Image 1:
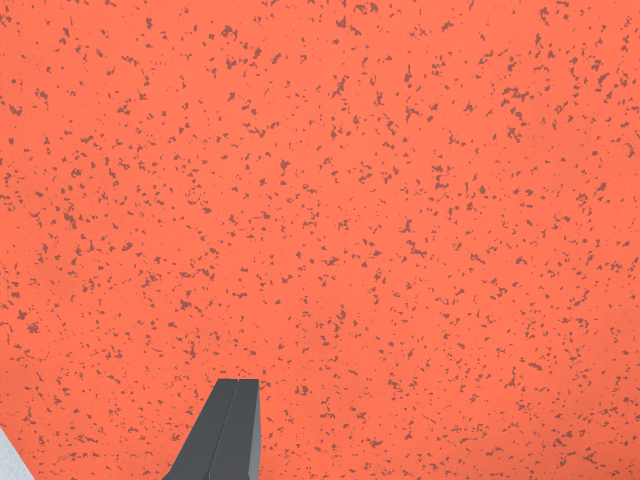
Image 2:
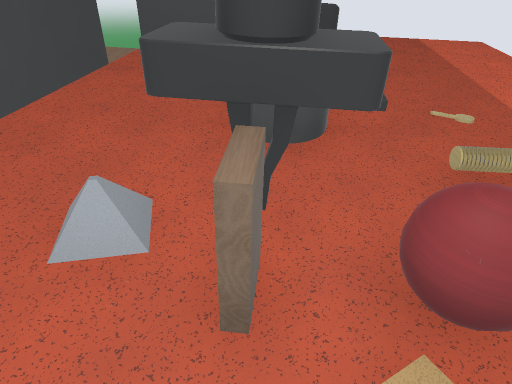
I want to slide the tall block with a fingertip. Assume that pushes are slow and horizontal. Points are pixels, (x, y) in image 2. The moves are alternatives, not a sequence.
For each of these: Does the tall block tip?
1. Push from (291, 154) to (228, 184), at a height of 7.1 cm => Yes.
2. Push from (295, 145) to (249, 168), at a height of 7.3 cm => Yes.
